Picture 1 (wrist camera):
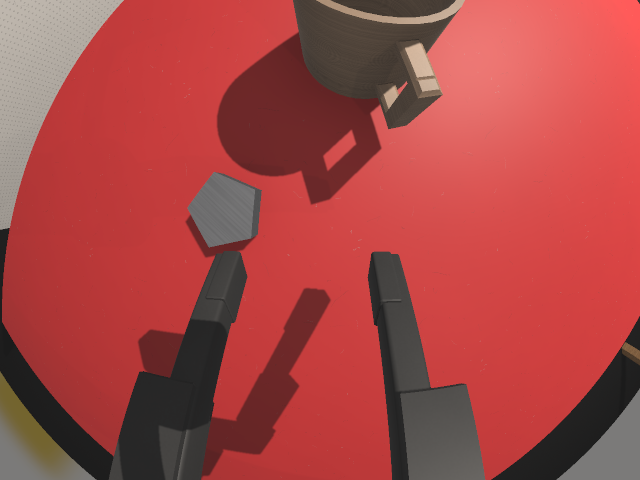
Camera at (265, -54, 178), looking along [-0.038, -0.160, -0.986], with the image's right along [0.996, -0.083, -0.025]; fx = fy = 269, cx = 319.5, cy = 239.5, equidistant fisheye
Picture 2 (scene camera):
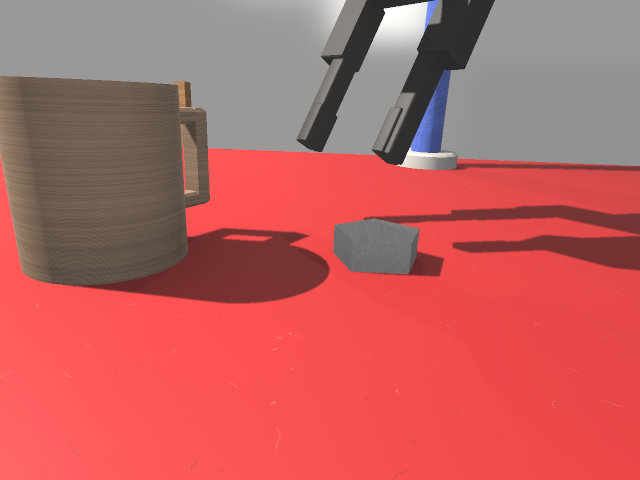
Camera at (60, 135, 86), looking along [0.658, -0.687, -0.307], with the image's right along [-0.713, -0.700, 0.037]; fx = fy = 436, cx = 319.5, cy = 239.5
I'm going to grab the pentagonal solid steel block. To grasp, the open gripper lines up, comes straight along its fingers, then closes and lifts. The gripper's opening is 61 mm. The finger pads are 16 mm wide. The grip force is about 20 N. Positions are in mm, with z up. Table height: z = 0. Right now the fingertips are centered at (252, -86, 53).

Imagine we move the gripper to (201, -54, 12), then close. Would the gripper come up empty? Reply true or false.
false

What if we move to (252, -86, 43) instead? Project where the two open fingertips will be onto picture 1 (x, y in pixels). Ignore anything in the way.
(249, 259) and (366, 260)

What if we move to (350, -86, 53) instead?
(440, 249) and (528, 247)

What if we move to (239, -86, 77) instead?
(200, 279) and (345, 283)

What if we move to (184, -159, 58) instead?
(167, 379) and (255, 394)

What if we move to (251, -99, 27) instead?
(258, 275) and (360, 275)

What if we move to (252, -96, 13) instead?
(264, 264) and (360, 264)
